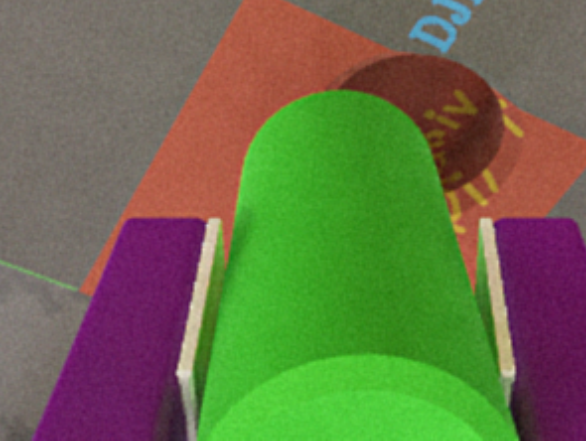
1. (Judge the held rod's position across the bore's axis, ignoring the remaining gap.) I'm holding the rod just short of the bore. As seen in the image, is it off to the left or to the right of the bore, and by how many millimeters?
To the left, 8.8 mm
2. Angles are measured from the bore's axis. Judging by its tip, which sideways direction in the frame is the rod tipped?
Left
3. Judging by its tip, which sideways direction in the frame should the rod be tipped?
Right
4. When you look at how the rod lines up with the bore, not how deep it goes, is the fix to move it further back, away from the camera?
Yes
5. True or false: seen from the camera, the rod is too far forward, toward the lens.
True
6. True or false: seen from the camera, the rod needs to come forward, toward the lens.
False
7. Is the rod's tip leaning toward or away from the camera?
It's leaning away from the camera.
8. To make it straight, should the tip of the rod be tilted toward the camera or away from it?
The tip should be tilted 17° toward the camera.
